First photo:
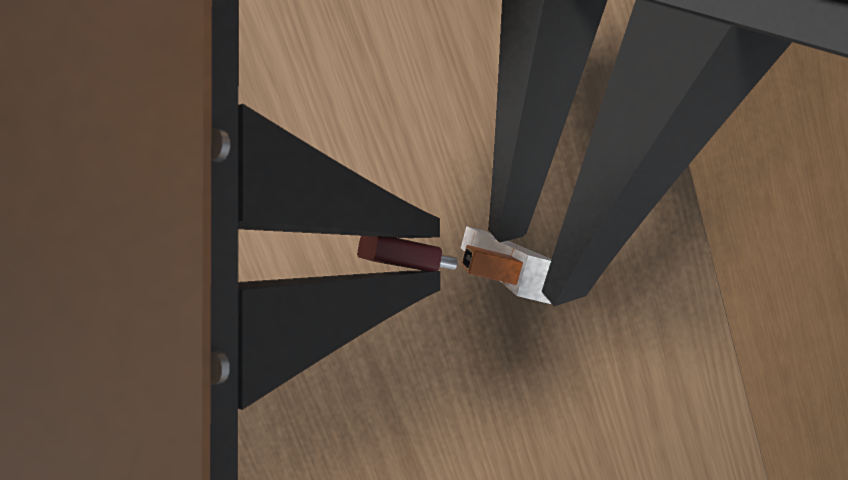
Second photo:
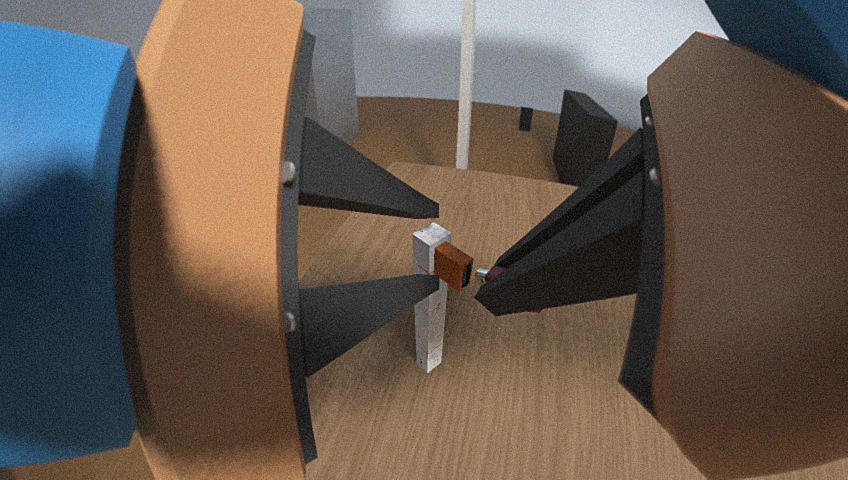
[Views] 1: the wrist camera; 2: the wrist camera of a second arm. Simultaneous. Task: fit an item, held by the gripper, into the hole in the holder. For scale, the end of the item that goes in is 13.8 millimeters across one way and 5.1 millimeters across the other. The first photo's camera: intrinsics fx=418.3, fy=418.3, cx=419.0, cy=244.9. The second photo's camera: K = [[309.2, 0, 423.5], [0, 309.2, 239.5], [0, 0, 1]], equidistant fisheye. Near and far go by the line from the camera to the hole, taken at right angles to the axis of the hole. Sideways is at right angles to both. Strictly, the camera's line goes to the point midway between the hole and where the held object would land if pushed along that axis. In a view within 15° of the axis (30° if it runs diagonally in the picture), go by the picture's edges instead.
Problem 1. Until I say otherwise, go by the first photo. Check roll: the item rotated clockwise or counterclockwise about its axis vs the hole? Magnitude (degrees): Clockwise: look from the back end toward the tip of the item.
counterclockwise, 11°
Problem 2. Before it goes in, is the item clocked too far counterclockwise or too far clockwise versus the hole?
counterclockwise
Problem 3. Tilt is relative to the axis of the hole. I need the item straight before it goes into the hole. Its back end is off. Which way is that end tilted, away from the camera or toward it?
Toward the camera.
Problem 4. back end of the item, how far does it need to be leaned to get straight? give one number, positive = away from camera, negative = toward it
+25°
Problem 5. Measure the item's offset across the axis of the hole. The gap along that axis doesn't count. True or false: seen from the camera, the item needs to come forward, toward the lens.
True
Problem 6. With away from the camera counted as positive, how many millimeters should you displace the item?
-1 mm
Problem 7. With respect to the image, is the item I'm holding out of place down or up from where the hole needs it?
down
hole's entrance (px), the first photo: [467, 258]
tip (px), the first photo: [446, 262]
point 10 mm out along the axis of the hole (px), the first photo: [440, 251]
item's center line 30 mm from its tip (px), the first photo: [371, 247]
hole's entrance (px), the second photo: [466, 275]
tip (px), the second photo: [481, 281]
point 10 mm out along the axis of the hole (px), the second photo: [482, 287]
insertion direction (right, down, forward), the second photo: [-0.67, -0.46, 0.58]
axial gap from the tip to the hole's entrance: 7 mm
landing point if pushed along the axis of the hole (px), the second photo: [470, 273]
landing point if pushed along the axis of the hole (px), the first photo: [464, 266]
